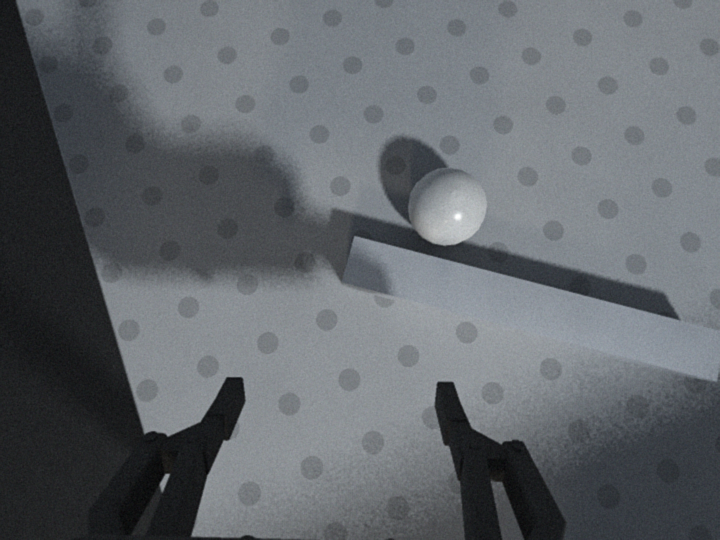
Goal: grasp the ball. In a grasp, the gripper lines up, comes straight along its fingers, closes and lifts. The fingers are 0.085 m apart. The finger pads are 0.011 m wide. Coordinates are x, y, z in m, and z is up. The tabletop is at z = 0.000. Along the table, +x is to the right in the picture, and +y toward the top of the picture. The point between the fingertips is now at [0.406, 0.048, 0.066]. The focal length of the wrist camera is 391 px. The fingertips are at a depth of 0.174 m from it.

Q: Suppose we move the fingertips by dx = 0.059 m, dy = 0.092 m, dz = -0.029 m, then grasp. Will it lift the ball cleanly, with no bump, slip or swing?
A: No
